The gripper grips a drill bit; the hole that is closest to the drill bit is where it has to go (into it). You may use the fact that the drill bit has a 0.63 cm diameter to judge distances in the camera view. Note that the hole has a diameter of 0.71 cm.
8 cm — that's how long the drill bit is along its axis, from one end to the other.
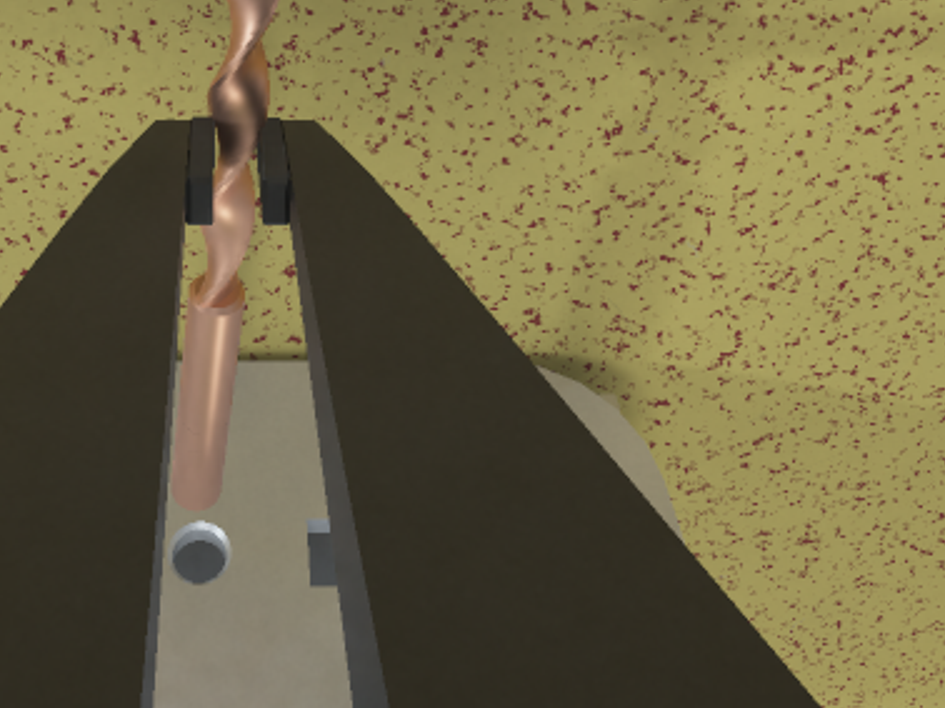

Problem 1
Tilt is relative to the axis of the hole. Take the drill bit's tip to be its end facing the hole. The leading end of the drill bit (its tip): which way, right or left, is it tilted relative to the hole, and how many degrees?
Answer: Left, 4°
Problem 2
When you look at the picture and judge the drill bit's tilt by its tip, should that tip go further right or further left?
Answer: The tip should go further right.
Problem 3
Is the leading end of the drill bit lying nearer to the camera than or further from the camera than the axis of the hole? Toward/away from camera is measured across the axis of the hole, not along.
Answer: nearer
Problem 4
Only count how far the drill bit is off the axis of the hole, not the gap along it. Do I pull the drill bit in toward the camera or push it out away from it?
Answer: Push it out away from the camera, 0.9 mm.
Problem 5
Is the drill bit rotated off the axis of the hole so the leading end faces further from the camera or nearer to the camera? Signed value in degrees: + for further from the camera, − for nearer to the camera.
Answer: -1
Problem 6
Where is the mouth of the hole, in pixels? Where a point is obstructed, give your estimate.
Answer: (199, 552)
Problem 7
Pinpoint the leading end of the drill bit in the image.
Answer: (195, 490)
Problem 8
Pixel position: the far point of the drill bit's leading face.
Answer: (195, 471)
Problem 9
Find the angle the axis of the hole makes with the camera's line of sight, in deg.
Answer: 30°
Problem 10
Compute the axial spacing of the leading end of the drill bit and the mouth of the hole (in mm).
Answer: 15.1 mm
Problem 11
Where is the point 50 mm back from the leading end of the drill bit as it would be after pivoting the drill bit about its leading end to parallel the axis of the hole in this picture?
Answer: (197, 201)
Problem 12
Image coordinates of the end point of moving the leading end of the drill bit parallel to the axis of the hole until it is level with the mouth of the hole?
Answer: (195, 559)
